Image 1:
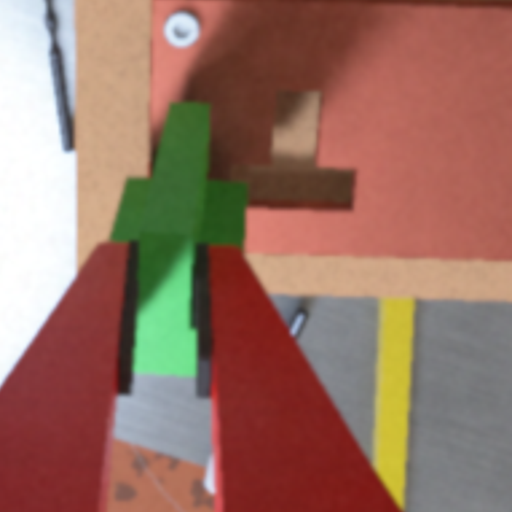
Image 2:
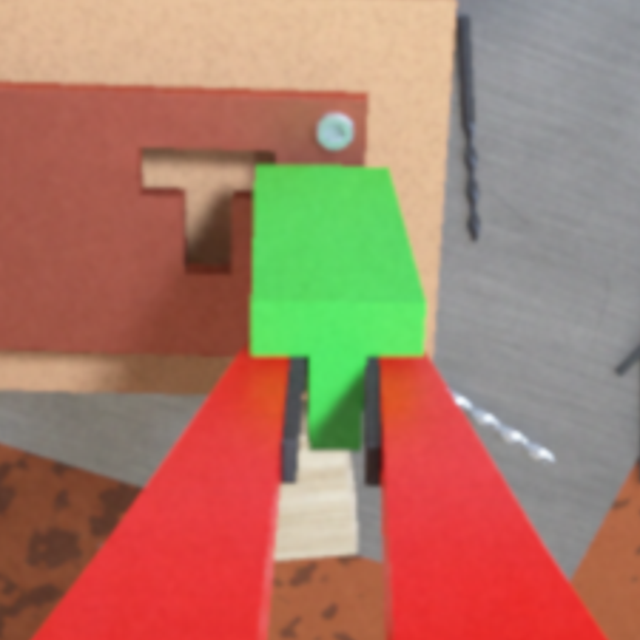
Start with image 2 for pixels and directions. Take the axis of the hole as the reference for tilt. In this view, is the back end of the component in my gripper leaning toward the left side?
No
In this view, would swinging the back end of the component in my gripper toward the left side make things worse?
No
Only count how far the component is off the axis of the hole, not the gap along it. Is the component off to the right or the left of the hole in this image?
The right
